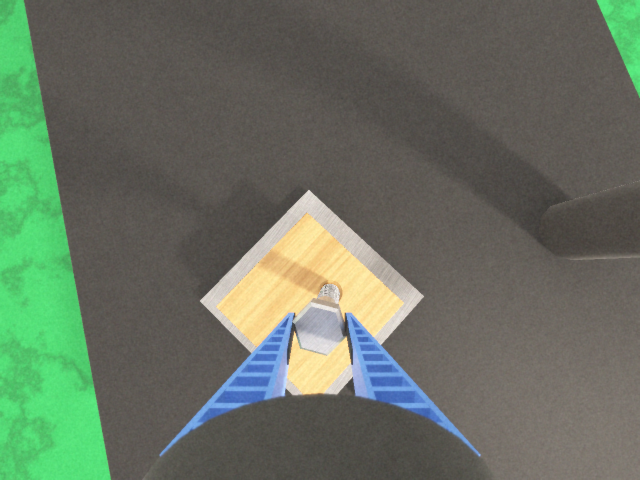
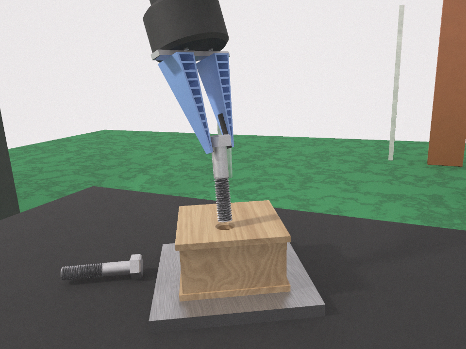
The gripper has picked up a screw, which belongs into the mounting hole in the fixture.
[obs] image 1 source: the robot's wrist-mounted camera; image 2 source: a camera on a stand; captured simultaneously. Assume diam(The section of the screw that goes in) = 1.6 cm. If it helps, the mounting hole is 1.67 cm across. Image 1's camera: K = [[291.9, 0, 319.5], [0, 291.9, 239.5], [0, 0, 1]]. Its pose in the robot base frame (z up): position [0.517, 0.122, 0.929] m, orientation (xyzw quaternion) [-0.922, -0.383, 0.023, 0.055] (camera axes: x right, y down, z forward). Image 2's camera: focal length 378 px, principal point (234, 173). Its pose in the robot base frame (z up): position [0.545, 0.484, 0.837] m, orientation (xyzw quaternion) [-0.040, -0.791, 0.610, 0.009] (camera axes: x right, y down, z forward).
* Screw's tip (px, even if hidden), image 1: (330, 293)
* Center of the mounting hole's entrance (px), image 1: (330, 292)
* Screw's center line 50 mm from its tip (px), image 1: (325, 309)
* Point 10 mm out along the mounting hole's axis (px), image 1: (330, 293)
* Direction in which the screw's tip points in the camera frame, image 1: [0.10, -0.03, 0.99]
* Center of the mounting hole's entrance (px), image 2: (225, 226)
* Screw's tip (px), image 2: (225, 220)
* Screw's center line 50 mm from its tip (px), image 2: (220, 173)
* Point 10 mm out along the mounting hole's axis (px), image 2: (224, 217)
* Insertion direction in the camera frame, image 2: [0.03, 0.97, 0.26]
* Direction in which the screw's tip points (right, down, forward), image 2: [0.08, 0.99, 0.08]
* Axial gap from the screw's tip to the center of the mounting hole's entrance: 6 mm
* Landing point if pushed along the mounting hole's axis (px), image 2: (225, 226)
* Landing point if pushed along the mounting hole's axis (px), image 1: (329, 292)
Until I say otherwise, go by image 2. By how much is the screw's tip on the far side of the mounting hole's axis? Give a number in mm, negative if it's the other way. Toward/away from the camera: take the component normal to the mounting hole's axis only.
0
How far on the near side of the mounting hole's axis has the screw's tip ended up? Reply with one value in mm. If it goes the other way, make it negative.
0
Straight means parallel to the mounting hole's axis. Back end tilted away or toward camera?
away
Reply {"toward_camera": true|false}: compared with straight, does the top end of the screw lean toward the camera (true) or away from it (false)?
{"toward_camera": false}
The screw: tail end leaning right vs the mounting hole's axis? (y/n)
No
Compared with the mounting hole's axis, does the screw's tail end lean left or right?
Left
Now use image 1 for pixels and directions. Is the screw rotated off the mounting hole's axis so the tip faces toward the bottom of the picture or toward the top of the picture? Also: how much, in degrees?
Up, 9°
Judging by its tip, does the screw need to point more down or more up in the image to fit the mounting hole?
down
